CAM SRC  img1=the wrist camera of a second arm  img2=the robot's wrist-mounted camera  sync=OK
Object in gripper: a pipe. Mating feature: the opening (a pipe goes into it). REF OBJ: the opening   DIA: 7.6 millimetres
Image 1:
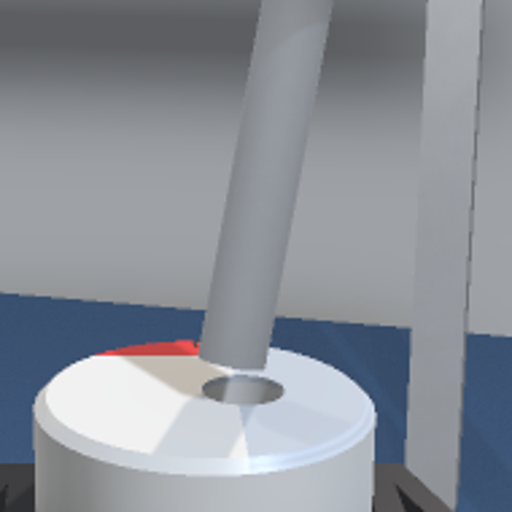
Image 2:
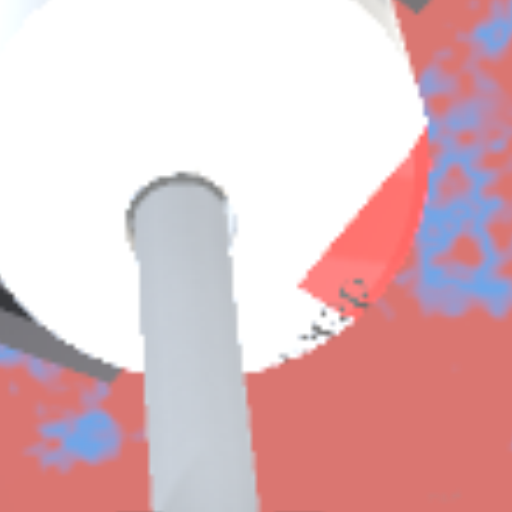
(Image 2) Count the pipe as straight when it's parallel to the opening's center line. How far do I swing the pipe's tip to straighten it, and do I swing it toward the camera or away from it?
13°, away from the camera

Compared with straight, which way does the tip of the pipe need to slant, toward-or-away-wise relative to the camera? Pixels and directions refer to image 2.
Away from the camera

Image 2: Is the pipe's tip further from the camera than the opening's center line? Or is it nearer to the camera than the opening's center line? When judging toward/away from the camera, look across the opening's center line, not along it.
nearer

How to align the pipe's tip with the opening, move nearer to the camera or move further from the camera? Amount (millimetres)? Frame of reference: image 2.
1.6 mm further

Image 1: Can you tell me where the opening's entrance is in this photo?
[243, 389]

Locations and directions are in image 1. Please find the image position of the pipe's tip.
[231, 361]

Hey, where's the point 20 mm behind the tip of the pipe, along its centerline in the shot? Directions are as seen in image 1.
[271, 145]

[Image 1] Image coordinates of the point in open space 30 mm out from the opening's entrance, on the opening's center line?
[249, 69]

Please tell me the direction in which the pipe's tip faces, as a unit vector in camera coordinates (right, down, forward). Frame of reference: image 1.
[-0.17, 0.98, 0.10]

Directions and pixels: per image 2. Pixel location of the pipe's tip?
[180, 221]

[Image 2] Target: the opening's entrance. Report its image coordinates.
[180, 225]

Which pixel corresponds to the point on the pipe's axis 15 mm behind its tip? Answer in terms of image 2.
[192, 363]

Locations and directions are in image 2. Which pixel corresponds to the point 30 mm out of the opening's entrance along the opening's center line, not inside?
[197, 424]

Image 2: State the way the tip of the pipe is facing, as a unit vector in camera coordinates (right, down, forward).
[-0.03, -0.56, 0.83]

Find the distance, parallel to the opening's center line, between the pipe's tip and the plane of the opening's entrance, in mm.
3.1 mm

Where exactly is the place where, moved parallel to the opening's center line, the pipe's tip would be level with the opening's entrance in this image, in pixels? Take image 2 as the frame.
[178, 203]

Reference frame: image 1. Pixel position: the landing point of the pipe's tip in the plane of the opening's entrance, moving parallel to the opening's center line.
[230, 394]

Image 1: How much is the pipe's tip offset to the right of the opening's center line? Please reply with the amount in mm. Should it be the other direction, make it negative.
-1.1

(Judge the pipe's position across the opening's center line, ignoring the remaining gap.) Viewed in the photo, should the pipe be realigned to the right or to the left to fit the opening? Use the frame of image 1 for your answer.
Right

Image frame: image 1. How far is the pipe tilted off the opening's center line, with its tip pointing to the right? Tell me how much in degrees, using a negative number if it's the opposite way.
-9

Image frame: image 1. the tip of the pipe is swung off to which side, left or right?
left

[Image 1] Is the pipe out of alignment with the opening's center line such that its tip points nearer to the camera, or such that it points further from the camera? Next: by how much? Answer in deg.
10 degrees nearer

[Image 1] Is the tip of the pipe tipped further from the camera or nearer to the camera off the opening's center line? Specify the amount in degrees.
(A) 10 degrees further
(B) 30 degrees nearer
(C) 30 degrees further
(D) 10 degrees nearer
D
